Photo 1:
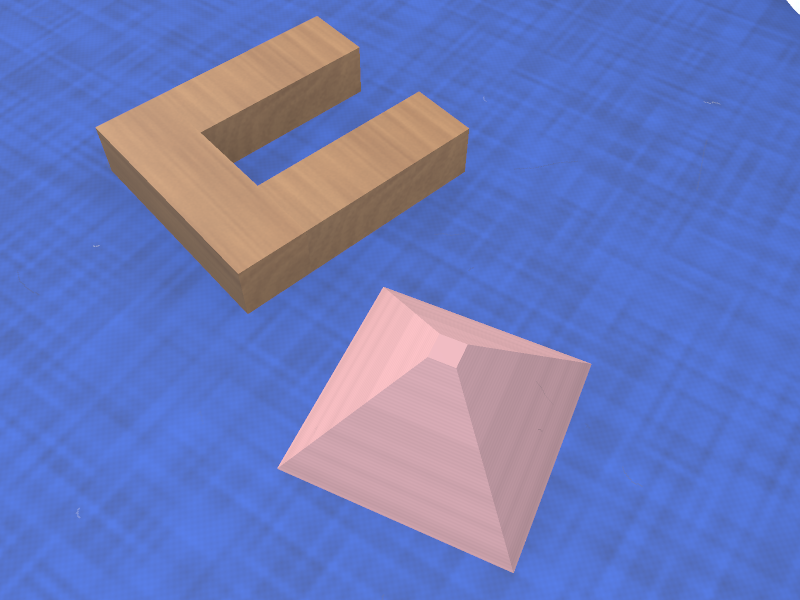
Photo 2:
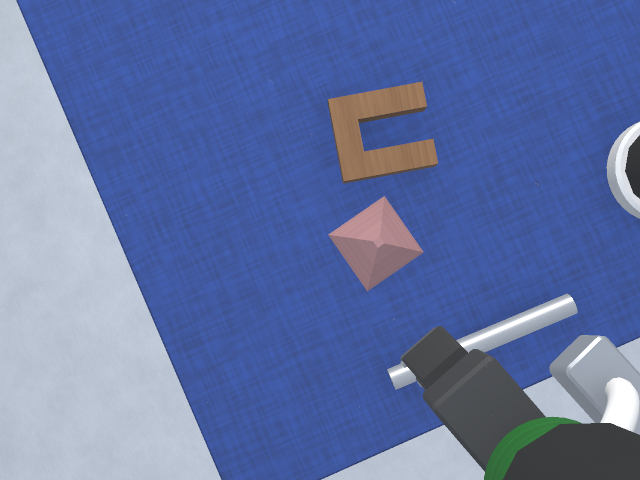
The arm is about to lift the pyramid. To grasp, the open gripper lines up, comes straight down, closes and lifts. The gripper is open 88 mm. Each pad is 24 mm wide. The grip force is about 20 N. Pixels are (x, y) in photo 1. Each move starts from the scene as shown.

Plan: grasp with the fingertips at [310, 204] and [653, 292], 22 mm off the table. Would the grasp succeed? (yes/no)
no

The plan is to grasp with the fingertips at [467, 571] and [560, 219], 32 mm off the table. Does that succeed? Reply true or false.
false
